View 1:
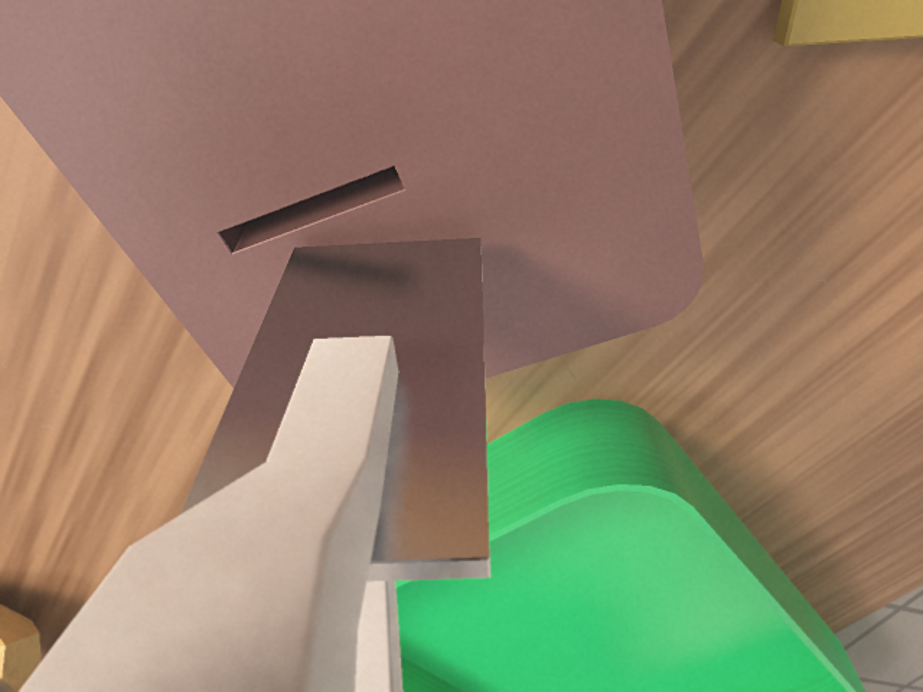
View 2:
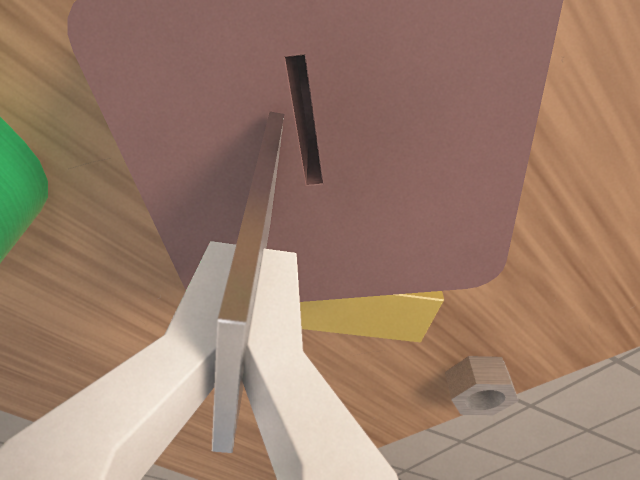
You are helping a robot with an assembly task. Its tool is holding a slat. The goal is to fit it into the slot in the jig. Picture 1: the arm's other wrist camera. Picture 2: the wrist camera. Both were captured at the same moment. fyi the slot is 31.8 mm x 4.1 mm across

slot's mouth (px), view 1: [310, 211]
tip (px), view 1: [388, 250]
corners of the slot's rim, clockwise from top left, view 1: [218, 232], [394, 166], [404, 189], [232, 253]
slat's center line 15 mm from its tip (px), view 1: [378, 301]
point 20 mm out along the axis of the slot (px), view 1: [288, 274]
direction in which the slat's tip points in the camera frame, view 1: [0.00, -0.62, 0.78]
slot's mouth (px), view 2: [305, 127]
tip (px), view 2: [270, 173]
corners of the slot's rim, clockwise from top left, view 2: [284, 57], [304, 55], [322, 183], [306, 185]
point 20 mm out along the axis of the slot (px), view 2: [302, 174]
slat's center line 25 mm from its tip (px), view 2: [257, 237]
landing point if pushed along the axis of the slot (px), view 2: [270, 167]
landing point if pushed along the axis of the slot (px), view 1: [389, 242]
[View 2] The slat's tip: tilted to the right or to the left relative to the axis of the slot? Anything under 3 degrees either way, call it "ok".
ok
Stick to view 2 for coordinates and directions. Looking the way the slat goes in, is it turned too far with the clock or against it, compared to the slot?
With it
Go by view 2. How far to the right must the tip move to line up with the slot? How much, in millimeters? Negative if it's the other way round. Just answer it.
7.0
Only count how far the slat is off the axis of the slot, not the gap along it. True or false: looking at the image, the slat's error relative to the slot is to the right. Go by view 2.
False
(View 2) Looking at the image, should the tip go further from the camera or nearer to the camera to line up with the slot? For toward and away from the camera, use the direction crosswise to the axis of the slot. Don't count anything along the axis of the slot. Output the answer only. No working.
nearer
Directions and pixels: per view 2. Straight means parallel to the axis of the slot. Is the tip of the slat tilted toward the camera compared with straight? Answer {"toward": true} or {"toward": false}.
{"toward": false}
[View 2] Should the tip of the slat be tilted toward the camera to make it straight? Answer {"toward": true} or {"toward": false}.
{"toward": true}
